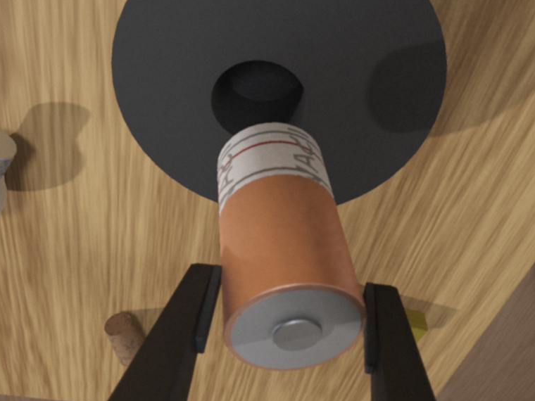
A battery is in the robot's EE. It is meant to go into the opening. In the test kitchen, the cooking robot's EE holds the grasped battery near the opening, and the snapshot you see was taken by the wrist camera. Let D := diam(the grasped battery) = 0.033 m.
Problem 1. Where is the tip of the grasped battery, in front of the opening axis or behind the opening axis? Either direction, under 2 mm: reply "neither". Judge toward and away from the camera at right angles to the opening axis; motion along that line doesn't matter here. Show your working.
Tip at (270, 165), opening at (259, 103)
Gap along the axis ≈ 27.4 mm
Pushed straight in, it lands at (272, 118)
Its miss has a component of 13.6 px away from the viewer
Scale that way ≈ 2.41 px/mm
Offset = 13.6 / 2.41 = 5.6 mm
So: Behind

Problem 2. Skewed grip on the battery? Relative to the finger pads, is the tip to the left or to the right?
Left

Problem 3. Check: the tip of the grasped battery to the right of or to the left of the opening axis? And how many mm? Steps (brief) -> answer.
Tip at (270, 165), opening at (259, 103)
Gap along the axis ≈ 27.4 mm
Pushed straight in, it lands at (272, 118)
Its miss has a component of 14.5 px to the right
Scale that way ≈ 2.84 px/mm
Offset = 14.5 / 2.84 = 5.1 mm
So: Right, 5.1 mm

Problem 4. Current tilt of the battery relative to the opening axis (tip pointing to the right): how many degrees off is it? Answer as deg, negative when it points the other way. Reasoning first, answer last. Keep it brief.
Tip at (270, 165)
50 mm back along its center line: (290, 292)
If it were straight, that would be at (263, 293)
The difference has a component of 26.8 px to the right
At about 4.14 px/mm, that's 26.8 / 4.14 = 6.5 mm
Its rear end leans asin(6.5 / 50) = 7° that way, so its tip points to the left
So: -7
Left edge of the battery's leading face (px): (217, 166)
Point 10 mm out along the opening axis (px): (257, 119)
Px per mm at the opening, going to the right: 2.9
